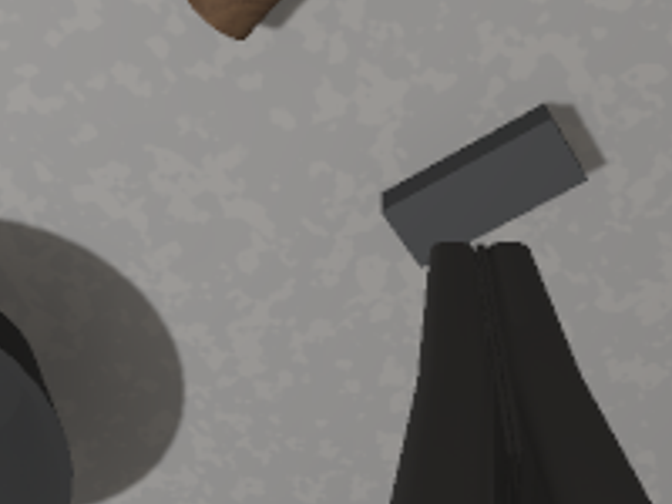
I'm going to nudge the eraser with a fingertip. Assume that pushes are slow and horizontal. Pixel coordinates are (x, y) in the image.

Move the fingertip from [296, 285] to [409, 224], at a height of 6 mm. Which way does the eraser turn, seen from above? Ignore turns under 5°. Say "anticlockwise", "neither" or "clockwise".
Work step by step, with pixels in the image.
In the image, it goes mostly right.
The center of mass is at [481, 186].
The push's line passes through the center of mass.
Pushing right, through the center of mass, slides it with almost no turn.
Answer: neither
